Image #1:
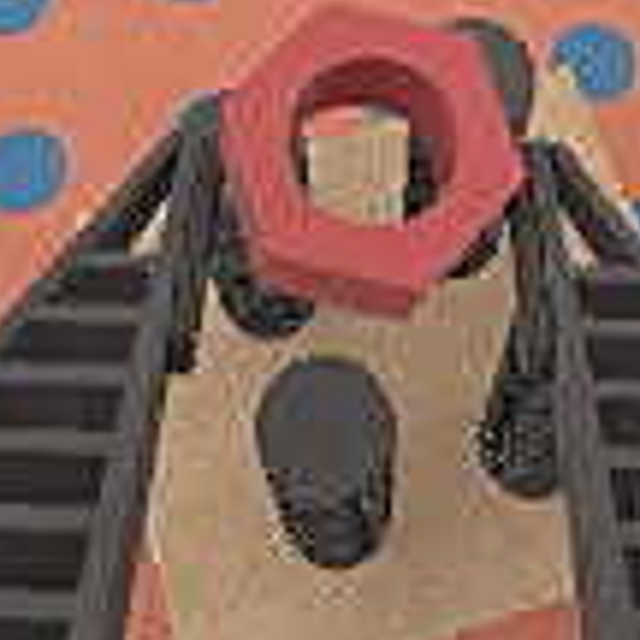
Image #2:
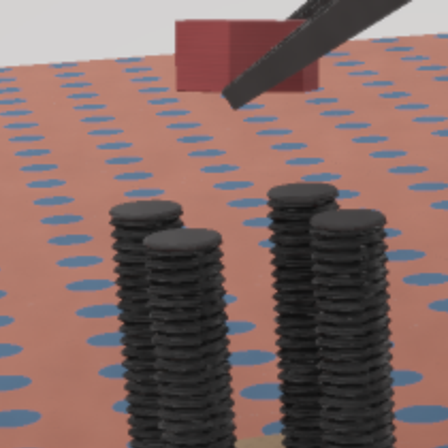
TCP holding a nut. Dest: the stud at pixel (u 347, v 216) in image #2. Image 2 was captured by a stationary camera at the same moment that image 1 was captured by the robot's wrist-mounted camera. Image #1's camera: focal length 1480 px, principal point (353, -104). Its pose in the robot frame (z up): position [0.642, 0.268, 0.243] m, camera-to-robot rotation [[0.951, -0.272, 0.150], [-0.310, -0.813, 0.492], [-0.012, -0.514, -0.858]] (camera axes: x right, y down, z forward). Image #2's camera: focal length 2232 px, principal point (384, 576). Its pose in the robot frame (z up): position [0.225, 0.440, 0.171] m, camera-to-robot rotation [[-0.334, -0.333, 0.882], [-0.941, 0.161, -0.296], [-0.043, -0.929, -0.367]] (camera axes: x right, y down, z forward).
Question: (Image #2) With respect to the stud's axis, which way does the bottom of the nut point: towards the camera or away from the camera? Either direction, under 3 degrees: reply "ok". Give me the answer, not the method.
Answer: Towards
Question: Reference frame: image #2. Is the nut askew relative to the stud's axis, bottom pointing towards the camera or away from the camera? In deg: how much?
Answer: 7 degrees towards
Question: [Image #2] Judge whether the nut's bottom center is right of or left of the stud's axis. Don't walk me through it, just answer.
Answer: Left
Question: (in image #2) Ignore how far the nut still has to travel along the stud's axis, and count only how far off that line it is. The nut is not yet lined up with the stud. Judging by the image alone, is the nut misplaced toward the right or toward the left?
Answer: Toward the left
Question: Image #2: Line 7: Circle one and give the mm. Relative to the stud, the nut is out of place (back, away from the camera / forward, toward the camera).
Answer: Back, away from the camera, 4.3 mm
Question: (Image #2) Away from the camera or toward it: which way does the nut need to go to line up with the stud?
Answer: toward
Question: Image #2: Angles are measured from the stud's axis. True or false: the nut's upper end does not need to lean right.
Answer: true
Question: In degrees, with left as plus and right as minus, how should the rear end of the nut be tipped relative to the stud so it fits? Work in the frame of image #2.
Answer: +3°
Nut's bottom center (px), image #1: (357, 182)
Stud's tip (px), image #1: (324, 424)
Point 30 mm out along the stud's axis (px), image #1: (315, 356)
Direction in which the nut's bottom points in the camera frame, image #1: [-0.11, 0.47, 0.88]
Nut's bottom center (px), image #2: (248, 90)
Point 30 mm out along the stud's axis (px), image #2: (340, 65)
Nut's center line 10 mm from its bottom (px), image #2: (247, 38)
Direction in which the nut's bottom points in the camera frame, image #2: [-0.01, 0.97, 0.25]
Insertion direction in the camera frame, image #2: [0.04, 0.93, 0.37]
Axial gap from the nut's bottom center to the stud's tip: 25.4 mm
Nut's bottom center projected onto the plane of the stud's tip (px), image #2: (256, 216)
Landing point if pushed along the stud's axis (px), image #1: (359, 258)
